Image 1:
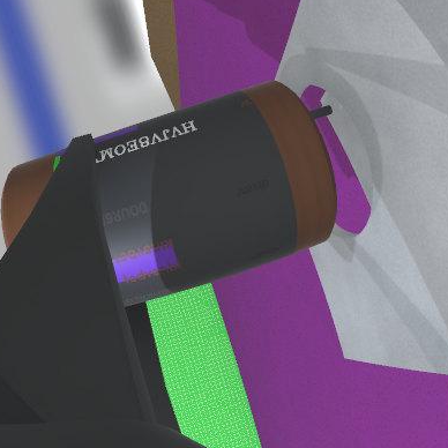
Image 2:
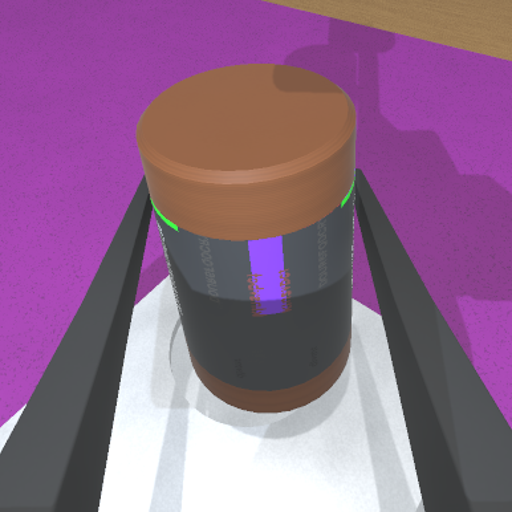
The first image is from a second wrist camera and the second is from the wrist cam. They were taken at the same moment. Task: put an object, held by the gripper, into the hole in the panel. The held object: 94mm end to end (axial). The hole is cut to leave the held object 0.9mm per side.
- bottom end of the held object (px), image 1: [299, 160]
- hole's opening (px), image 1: [323, 163]
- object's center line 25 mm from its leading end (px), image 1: [231, 184]
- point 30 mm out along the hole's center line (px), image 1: [253, 188]
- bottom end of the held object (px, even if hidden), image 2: [269, 335]
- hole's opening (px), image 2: [247, 344]
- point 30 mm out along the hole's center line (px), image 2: [244, 296]
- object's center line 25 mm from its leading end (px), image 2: [263, 288]
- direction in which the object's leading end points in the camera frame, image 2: [0.10, 0.84, 0.53]
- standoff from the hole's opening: 14 mm
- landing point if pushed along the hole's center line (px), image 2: [269, 356]
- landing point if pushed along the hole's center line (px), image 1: [331, 149]
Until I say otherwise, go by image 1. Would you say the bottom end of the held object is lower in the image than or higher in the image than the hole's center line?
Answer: higher
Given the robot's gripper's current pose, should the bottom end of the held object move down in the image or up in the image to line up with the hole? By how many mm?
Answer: 4 mm down
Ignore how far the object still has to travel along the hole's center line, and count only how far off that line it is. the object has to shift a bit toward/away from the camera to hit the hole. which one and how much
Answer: away, 9 mm
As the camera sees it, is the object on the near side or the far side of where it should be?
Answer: the near side
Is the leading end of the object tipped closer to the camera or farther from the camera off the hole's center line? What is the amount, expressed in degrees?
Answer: 6 deg closer
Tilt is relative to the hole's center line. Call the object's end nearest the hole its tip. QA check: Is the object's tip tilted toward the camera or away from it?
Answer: The tip is tilted 6° toward the camera.
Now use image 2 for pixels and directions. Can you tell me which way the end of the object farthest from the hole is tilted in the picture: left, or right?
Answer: Left
